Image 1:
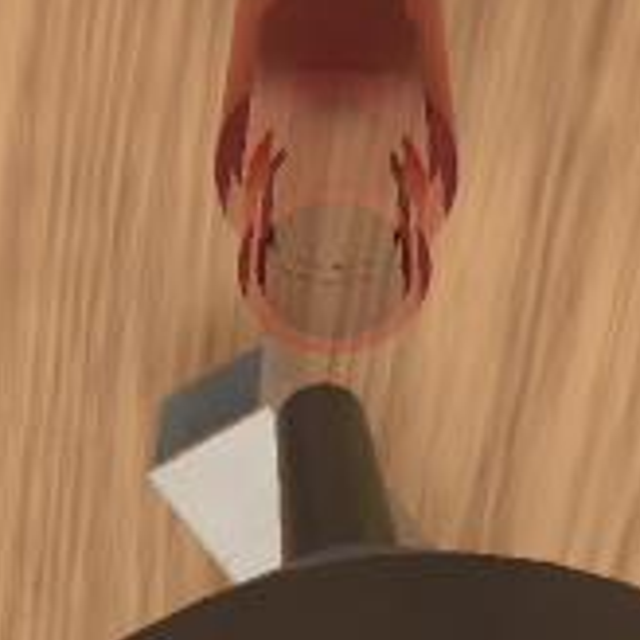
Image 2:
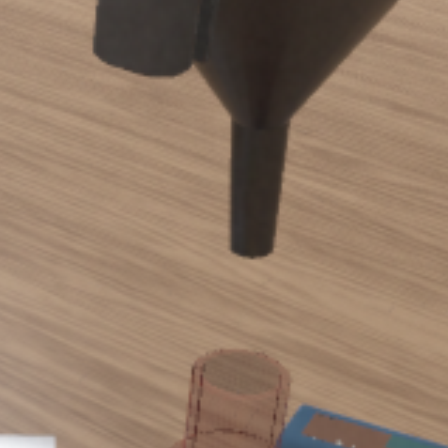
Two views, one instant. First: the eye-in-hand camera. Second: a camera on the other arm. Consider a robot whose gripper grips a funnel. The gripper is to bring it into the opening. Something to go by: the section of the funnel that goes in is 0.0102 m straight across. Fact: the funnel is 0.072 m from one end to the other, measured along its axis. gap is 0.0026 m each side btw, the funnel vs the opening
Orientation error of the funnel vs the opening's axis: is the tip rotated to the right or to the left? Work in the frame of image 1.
left
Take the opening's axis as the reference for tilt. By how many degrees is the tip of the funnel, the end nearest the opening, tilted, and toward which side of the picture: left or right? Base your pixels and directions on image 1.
6° to the left
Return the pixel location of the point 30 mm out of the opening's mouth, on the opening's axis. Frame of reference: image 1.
(330, 429)
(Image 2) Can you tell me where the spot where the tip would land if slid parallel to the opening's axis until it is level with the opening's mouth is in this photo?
(235, 368)
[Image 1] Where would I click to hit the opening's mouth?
(334, 270)
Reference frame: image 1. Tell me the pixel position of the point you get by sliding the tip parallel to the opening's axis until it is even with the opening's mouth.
(325, 286)
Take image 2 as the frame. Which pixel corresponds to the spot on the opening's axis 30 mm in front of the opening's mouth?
(260, 230)
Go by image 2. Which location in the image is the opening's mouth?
(241, 373)
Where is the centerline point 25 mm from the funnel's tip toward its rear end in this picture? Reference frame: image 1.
(347, 590)
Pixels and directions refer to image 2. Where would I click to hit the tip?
(251, 246)
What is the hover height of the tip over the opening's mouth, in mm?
25.9 mm
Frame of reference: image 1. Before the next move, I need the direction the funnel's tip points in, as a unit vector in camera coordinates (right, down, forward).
[-0.10, -0.48, 0.87]
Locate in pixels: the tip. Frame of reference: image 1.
(321, 422)
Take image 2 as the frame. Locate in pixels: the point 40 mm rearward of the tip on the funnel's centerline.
(266, 34)
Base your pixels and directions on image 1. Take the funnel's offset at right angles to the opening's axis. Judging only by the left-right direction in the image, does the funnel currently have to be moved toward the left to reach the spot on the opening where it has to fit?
No
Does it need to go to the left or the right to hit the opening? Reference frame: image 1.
right
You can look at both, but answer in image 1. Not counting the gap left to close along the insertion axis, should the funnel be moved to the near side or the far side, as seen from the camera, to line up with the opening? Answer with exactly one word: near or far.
near
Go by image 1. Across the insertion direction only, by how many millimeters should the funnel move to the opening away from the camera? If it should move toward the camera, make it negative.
-1.8 mm
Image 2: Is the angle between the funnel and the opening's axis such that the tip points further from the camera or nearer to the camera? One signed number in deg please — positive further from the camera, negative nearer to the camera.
5
